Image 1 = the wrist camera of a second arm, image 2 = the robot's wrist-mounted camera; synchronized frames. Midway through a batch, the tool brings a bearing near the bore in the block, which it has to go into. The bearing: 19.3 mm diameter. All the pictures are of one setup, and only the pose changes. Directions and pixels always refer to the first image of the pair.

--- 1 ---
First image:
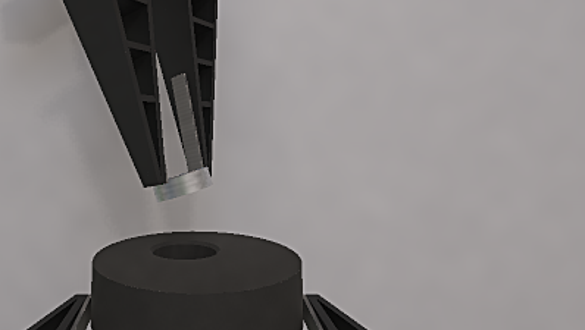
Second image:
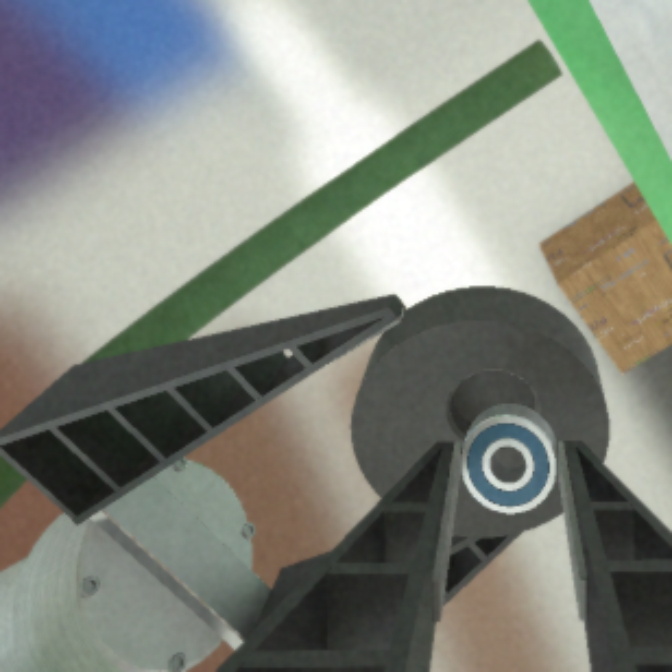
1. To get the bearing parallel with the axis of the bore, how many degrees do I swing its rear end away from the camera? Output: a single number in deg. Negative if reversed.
-5
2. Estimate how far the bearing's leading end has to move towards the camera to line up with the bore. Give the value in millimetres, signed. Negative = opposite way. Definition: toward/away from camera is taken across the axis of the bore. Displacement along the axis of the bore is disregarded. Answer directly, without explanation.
+5.2
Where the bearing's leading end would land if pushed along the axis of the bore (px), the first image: x=184, y=244

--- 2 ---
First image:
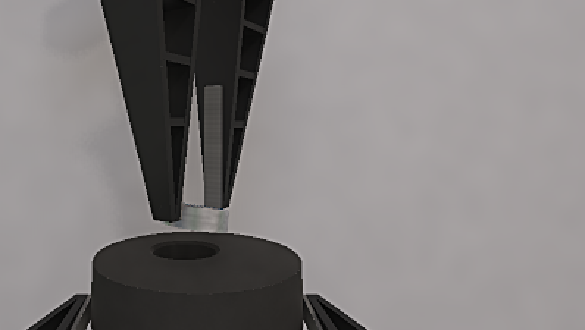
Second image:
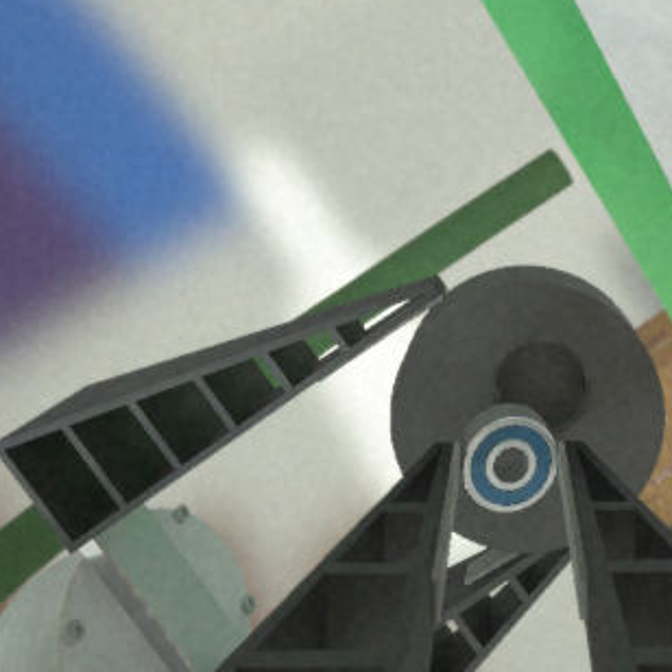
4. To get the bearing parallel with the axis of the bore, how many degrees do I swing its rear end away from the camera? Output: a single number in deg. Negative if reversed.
-8
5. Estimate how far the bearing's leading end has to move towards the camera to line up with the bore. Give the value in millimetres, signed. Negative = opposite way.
-11.6
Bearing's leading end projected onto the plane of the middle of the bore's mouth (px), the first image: x=193, y=260

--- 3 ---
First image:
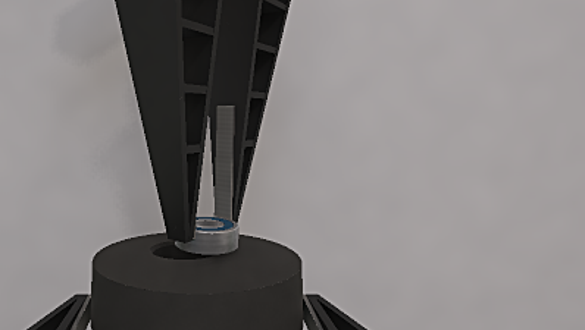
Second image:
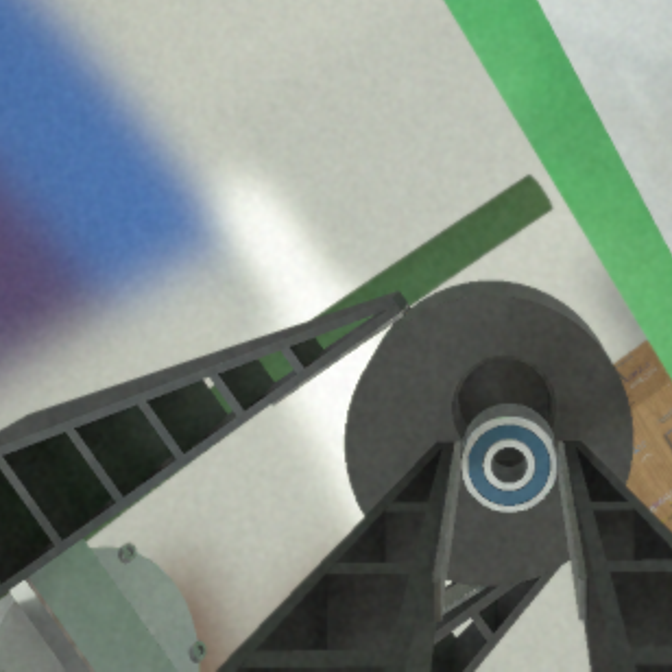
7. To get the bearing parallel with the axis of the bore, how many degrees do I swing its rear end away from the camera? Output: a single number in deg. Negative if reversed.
+3
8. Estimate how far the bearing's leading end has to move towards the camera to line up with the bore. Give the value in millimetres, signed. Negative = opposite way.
-3.6
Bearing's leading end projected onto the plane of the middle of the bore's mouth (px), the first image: x=206, y=252

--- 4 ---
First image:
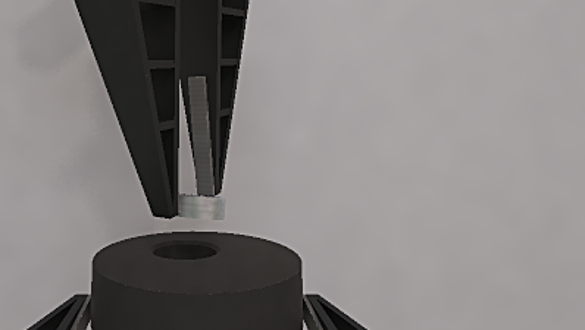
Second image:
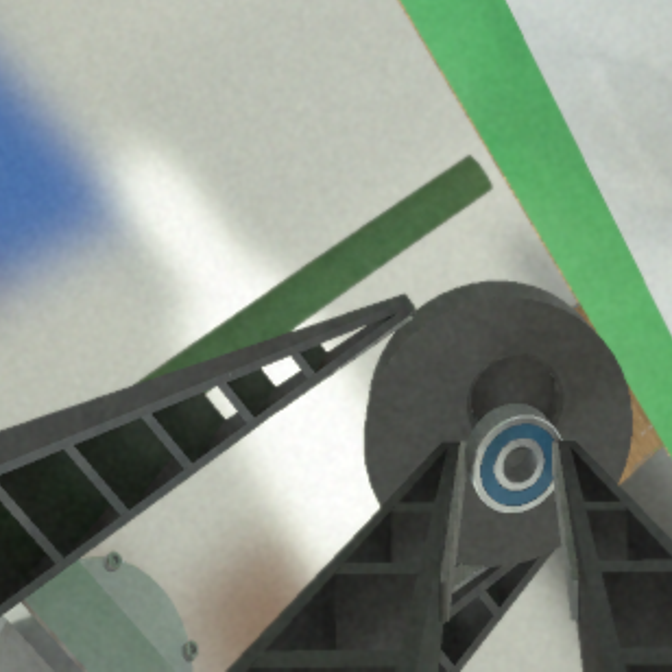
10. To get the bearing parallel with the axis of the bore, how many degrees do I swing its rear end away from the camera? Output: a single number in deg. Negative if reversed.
-7
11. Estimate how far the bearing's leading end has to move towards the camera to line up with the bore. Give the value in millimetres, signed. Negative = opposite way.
-5.4
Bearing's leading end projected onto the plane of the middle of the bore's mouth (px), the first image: x=192, y=254

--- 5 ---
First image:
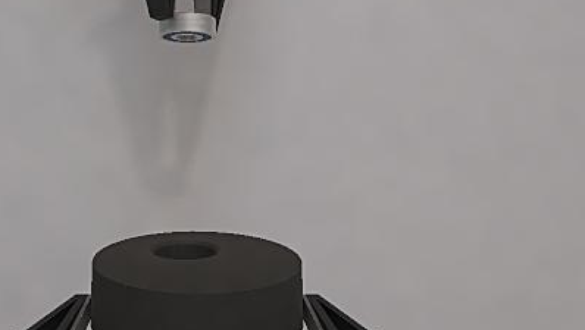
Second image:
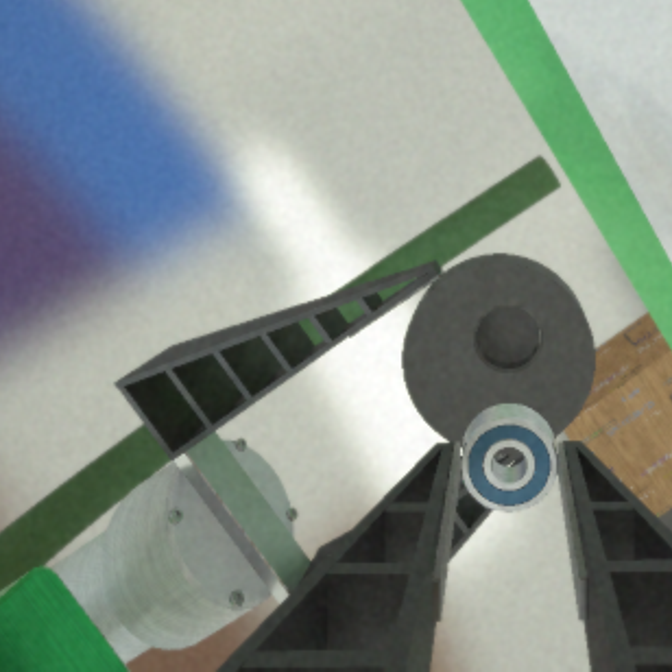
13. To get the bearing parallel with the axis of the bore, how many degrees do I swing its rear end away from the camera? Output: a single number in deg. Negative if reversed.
0
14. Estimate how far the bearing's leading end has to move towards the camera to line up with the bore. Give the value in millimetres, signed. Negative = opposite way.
0.0
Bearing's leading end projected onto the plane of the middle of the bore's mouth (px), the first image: x=185, y=249

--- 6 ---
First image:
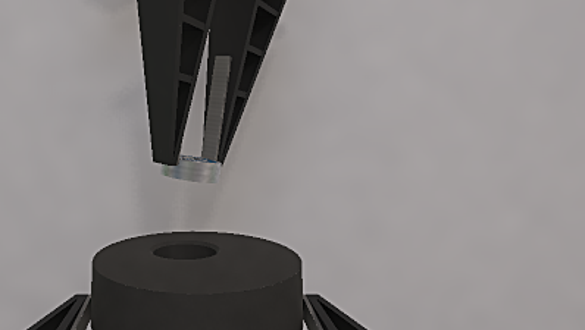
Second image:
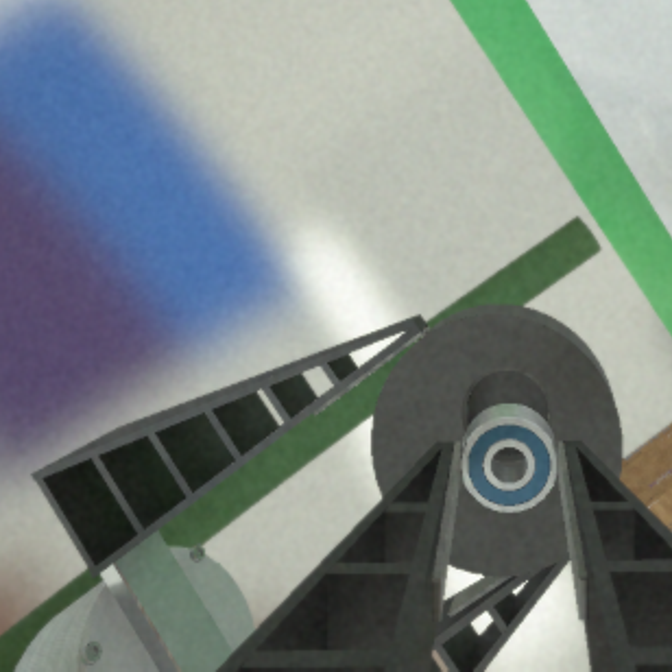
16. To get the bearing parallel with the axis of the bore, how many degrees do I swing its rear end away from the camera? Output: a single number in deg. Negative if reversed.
+1
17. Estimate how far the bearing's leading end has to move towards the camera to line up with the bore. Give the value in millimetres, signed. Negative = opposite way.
+1.8
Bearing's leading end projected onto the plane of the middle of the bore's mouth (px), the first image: x=188, y=247
